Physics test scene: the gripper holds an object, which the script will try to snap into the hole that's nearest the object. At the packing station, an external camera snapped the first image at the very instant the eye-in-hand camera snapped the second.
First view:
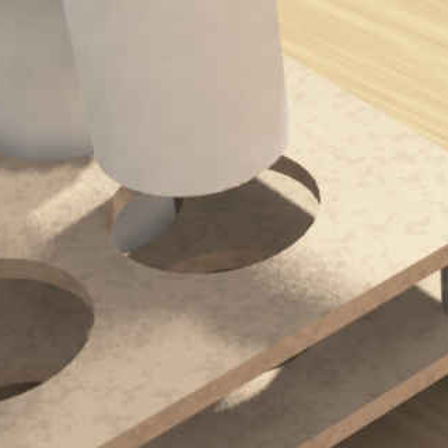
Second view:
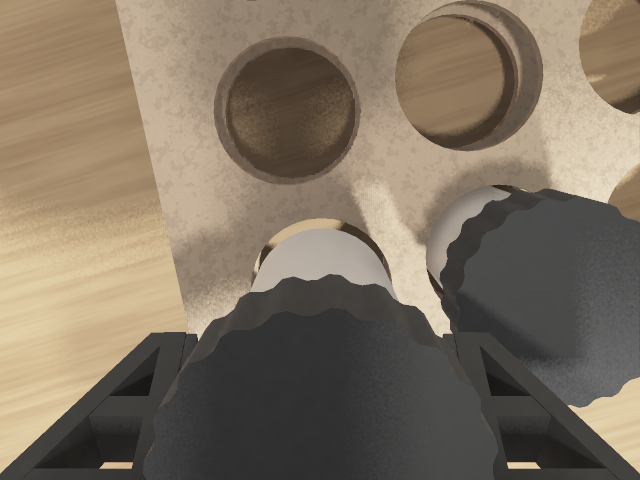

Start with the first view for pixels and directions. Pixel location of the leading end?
[193, 145]
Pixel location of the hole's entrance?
[213, 207]
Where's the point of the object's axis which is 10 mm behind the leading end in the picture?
[181, 68]
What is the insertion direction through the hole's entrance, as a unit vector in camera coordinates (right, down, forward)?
[0.06, 0.76, 0.64]
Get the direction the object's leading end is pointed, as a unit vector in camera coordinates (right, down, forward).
[0.06, 0.76, 0.64]
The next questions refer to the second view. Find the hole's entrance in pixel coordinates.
[321, 288]
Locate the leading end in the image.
[322, 294]
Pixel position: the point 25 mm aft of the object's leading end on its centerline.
[322, 337]
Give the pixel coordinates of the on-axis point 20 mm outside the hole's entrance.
[321, 318]
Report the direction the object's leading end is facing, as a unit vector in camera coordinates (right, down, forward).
[0.00, -0.15, 0.99]
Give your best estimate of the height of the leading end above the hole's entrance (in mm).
8.9
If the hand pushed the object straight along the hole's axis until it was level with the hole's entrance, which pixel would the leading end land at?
[322, 282]
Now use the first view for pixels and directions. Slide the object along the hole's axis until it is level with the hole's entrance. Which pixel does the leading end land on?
[204, 209]
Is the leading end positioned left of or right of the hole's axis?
Left
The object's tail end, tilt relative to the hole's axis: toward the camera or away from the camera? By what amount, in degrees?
0 degrees
